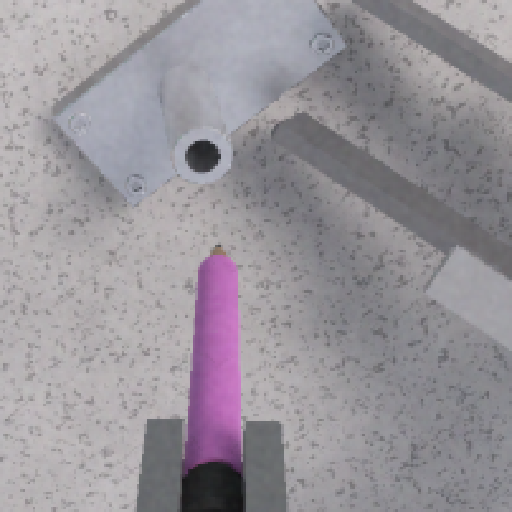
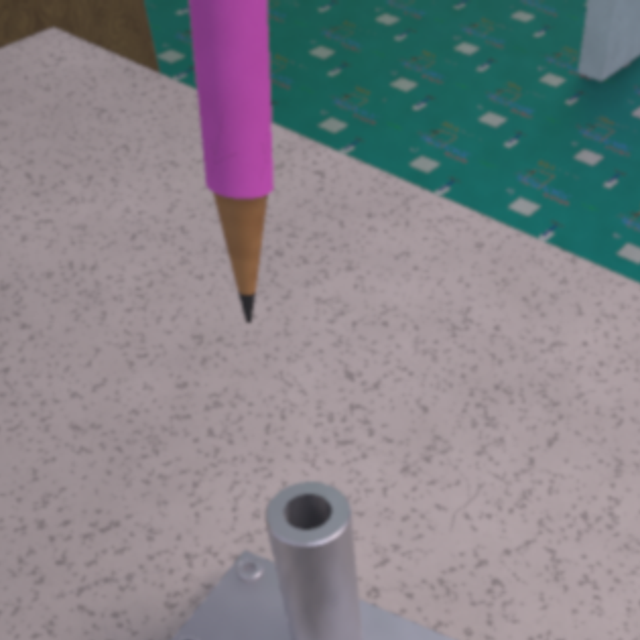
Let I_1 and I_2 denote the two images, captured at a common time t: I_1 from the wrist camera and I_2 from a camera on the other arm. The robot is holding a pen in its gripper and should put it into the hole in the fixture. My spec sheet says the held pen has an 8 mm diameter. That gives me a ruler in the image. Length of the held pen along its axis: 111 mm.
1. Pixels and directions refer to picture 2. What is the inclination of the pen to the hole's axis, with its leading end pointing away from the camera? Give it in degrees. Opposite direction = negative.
-8.4
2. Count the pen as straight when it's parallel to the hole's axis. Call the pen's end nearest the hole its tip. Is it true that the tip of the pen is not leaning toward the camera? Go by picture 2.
No
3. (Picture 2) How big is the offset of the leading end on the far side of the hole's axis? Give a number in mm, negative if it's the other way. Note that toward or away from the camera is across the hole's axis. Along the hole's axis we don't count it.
-0.4
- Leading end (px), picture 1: (218, 245)
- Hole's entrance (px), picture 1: (202, 156)
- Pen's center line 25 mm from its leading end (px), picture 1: (217, 286)
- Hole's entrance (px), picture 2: (307, 511)
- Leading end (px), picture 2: (248, 321)
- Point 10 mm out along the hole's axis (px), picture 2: (301, 470)
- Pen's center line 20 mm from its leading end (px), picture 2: (238, 163)
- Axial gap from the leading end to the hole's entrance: 39.7 mm
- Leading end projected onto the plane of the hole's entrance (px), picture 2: (285, 516)
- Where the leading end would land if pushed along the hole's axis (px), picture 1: (200, 171)
